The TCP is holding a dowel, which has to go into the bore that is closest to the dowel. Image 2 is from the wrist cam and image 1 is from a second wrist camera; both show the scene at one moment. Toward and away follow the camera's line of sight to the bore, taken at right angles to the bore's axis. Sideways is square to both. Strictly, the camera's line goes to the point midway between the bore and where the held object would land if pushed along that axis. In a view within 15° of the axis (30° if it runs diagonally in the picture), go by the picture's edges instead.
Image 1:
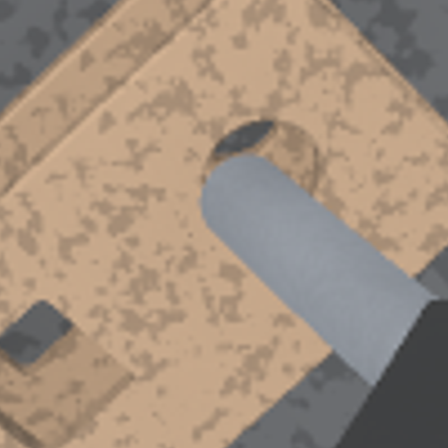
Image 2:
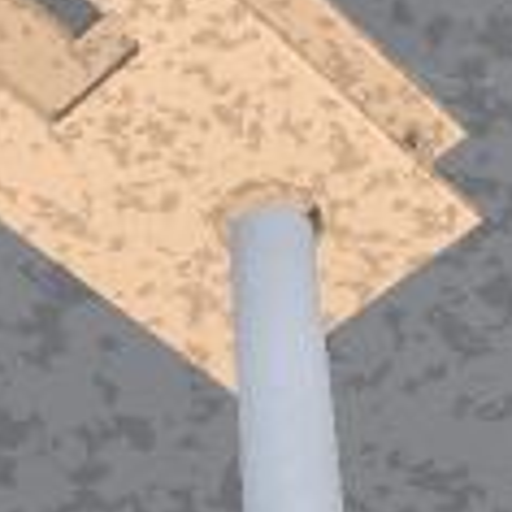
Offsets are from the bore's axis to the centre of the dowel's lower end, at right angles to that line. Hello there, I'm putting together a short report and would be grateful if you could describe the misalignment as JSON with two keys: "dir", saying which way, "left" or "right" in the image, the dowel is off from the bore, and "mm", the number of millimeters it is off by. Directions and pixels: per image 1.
{"dir": "left", "mm": 2.8}
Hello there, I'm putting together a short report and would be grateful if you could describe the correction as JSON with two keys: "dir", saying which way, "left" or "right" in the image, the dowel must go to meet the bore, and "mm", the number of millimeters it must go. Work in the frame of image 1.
{"dir": "right", "mm": 2.8}
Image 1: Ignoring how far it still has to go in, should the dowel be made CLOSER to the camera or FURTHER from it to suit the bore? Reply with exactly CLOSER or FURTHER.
FURTHER
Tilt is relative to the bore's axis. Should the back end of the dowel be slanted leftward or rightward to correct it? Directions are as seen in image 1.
It should be slanted leftward.
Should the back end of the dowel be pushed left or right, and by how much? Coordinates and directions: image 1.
Left, 11°
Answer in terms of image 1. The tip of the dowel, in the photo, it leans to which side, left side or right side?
left
